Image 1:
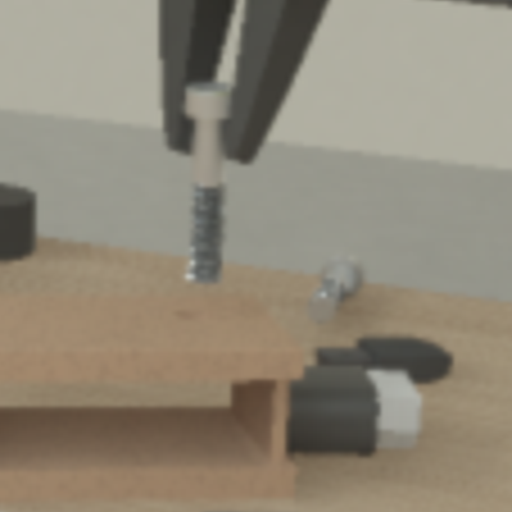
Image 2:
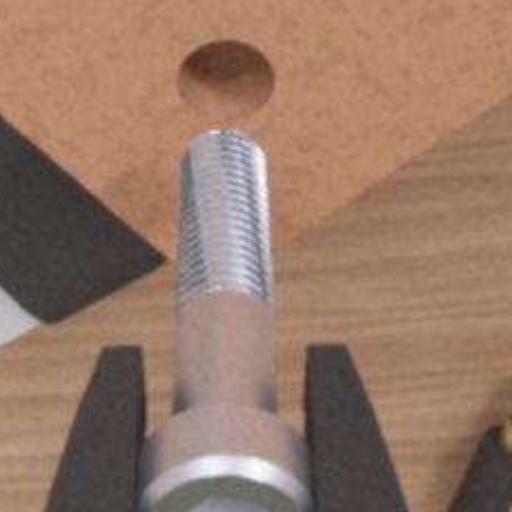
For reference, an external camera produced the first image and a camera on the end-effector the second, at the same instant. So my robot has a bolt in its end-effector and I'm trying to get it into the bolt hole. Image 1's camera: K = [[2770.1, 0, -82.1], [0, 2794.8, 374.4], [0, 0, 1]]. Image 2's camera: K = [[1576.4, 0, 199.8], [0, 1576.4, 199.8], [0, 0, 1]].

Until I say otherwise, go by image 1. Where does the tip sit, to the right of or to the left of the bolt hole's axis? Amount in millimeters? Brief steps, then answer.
Tip at (205, 279), bolt hole at (193, 315)
Gap along the axis ≈ 7.6 mm
Pushed straight in, it lands at (203, 312)
Its miss has a component of 9.6 px to the right
Scale that way ≈ 4.37 px/mm
Offset = 9.6 / 4.37 = 2.2 mm
Answer: Right, 2.2 mm
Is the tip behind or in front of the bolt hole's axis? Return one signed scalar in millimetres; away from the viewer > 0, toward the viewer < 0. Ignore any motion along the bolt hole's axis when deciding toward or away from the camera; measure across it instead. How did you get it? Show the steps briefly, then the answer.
Image 1: tip at (205, 279), bolt hole at (193, 315)
Image 2: tip at (222, 164), bolt hole at (226, 81)
Let g be the gap along the axis, d the offset away from image 1's camera, and s the offset to the right in image 1
s ≈ 2.2 mm
In image 1 it looks 8.1 mm out along the axis: 0.97 g + 0.25 d = 8.1
In image 2 it looks 7.5 mm out along the axis: 0.56 g + 0.75 d + 0.36 s = 7.5
Solving: g = 7.5 mm, d = 3.4 mm
Answer: 3.4
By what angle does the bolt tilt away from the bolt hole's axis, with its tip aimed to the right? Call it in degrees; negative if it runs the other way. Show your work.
Tip at (205, 279)
30 mm back along its center line: (210, 152)
If it were straight, that would be at (212, 150)
The difference has a component of 2.1 px to the left
At about 4.43 px/mm, that's 2.1 / 4.43 = 0.5 mm
Its tail end leans asin(0.5 / 30) = 1° that way, so its tip points to the right
Answer: 1
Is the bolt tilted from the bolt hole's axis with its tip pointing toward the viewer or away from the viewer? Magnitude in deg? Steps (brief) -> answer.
If it were straight, the bolt would be seen about 77° from end-on
It's seen about 73° from end-on
Its tail end leans 77 - 73 = 4° toward the viewer, so its tip points away from the viewer
Answer: Away, 4°
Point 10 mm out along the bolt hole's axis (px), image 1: (195, 272)
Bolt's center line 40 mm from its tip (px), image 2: (225, 479)
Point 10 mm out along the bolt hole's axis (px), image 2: (228, 145)
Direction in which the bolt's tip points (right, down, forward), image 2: [0.01, -0.57, 0.82]
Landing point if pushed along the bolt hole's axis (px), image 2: (221, 116)
